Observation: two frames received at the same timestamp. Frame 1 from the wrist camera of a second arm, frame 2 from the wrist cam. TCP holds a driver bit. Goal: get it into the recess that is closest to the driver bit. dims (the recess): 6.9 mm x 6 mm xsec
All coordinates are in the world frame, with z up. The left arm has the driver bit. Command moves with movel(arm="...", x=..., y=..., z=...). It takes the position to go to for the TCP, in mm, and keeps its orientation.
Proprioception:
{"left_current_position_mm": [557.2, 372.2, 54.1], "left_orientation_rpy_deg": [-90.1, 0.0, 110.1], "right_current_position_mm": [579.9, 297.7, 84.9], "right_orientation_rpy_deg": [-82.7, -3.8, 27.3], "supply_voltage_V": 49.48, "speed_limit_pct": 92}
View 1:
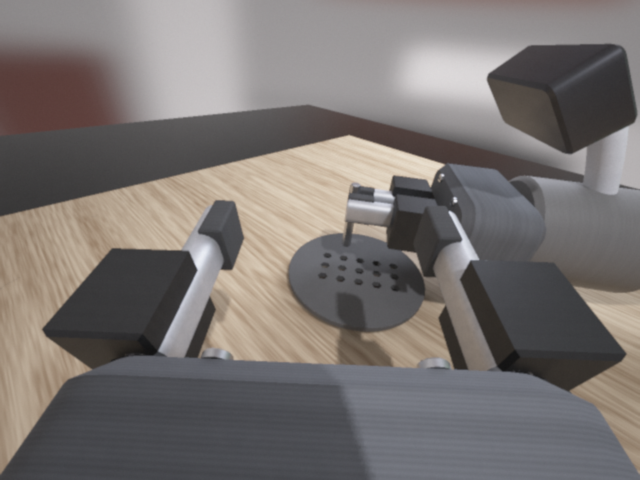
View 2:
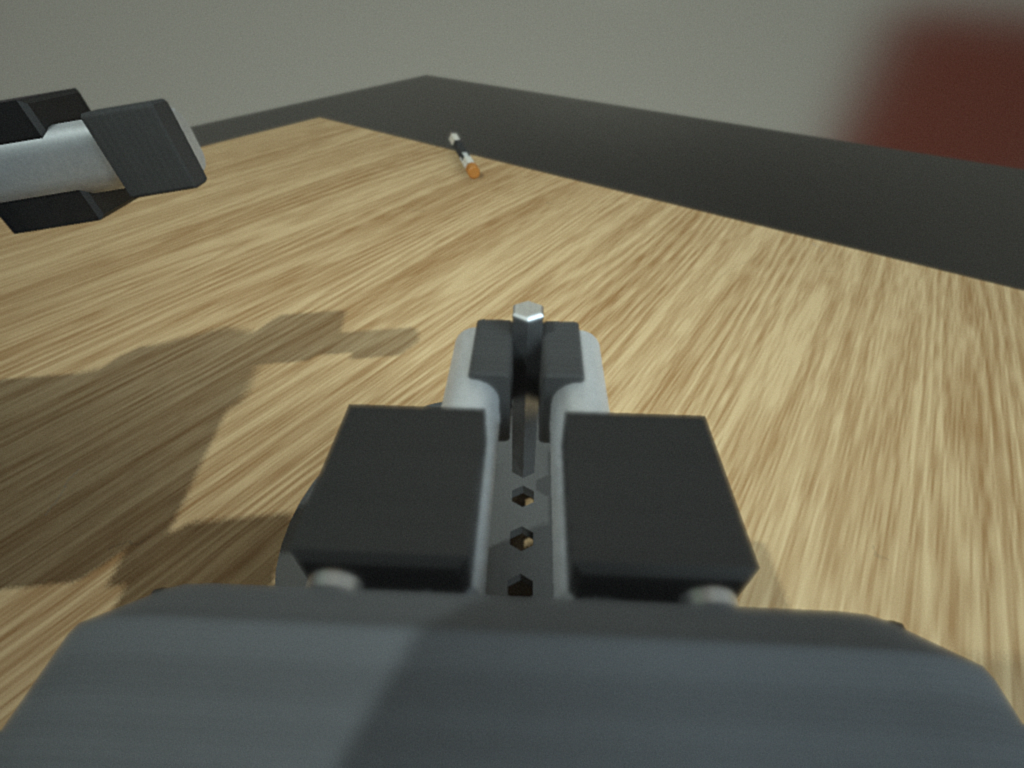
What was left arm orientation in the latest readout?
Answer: [-90.1, 0.0, 110.1]
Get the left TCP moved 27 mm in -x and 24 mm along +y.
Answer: movel(arm="left", x=530.2, y=396.2, z=54.1)
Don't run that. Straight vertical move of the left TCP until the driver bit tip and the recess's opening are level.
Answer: movel(arm="left", x=557.2, y=372.2, z=41.7)
